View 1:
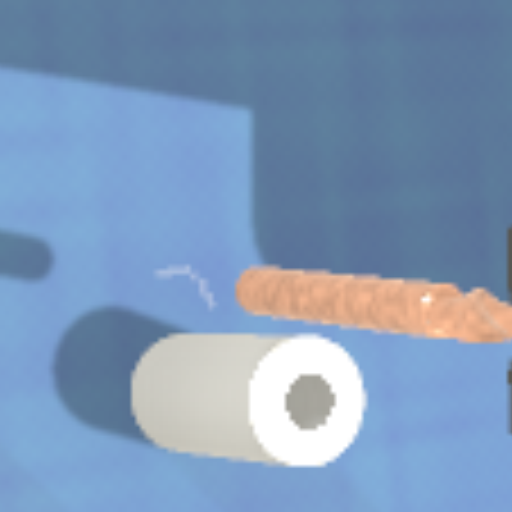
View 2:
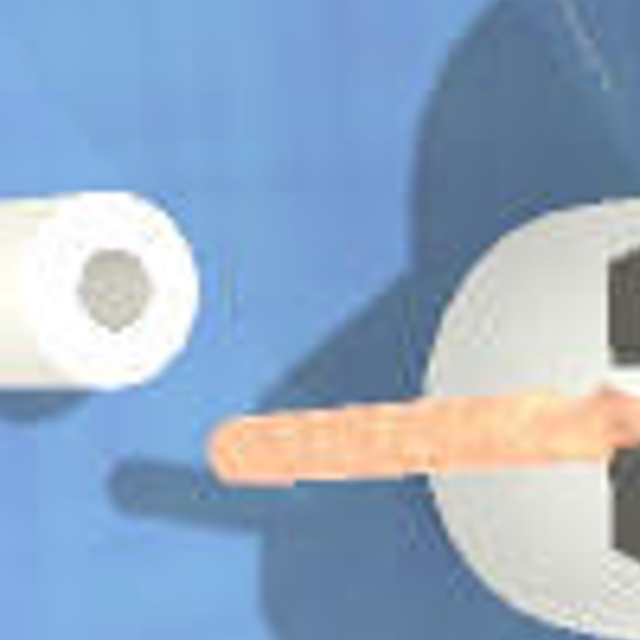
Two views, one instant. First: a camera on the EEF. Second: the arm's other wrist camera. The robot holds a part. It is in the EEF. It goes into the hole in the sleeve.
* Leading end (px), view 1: [254, 290]
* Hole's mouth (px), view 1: [310, 401]
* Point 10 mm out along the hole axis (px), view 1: [373, 406]
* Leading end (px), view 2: [234, 451]
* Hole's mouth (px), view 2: [115, 289]
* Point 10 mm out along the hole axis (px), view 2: [212, 284]
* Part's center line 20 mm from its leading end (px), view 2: [450, 435]
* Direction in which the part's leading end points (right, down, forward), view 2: [-0.66, 0.05, 0.75]
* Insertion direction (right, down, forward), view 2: [-0.66, -0.01, 0.75]
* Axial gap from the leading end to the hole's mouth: 2 mm
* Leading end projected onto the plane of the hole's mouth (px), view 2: [213, 450]
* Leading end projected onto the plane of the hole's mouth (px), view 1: [241, 290]
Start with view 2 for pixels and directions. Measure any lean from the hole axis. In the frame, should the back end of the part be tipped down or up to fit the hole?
down
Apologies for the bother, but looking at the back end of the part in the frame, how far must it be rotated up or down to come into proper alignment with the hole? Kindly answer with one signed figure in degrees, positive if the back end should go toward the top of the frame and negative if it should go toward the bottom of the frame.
-3°
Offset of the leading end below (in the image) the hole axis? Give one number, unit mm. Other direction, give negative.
9
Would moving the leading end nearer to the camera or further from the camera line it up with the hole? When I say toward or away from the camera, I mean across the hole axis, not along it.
Nearer
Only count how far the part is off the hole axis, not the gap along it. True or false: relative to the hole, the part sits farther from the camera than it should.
True
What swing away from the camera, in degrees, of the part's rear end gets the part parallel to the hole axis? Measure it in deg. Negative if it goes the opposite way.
-1
